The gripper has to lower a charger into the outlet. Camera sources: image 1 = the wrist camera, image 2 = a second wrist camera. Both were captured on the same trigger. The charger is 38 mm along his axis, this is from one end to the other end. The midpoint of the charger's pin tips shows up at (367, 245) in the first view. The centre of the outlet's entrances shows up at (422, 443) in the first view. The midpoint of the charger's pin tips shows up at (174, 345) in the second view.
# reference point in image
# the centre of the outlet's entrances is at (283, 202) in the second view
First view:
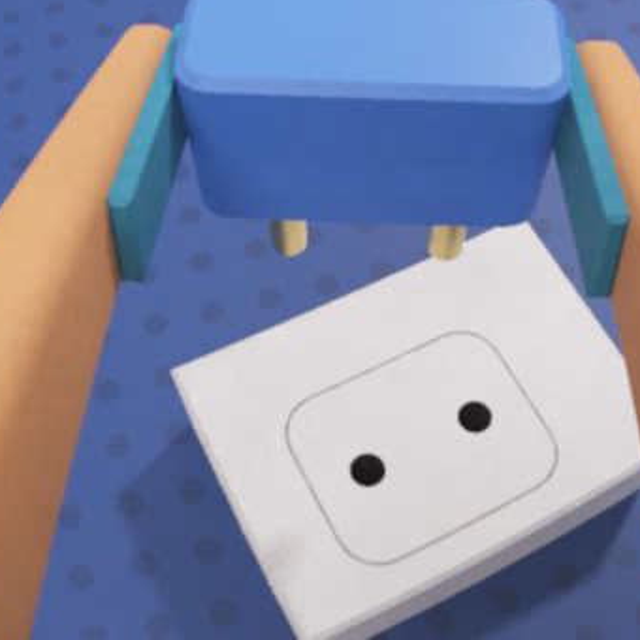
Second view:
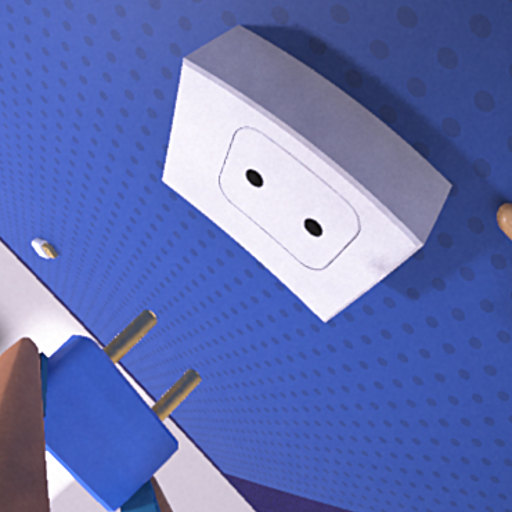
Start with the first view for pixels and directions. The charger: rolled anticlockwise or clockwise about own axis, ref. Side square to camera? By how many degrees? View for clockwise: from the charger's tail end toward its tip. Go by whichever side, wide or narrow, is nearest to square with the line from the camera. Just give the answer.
0°

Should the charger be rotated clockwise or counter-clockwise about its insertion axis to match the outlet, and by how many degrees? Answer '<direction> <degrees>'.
counter-clockwise 29

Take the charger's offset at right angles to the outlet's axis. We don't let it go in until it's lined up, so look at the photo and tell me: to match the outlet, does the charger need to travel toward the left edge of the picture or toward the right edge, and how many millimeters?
Toward the right edge, 10.3 mm

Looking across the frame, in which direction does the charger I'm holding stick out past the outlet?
To the left.

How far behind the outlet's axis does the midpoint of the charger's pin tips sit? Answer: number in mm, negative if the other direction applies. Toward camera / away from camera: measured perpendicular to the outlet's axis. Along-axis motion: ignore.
9.9

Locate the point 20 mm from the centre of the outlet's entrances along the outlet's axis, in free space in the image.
(431, 397)

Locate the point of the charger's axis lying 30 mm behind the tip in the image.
(372, 88)

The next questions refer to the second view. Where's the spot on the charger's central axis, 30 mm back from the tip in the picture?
(83, 435)

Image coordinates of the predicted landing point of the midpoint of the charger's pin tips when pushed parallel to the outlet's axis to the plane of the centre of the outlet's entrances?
(275, 237)

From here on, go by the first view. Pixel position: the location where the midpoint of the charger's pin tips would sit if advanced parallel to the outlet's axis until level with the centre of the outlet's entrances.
(362, 379)

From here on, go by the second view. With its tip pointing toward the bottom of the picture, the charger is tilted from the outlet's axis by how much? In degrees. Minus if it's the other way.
0
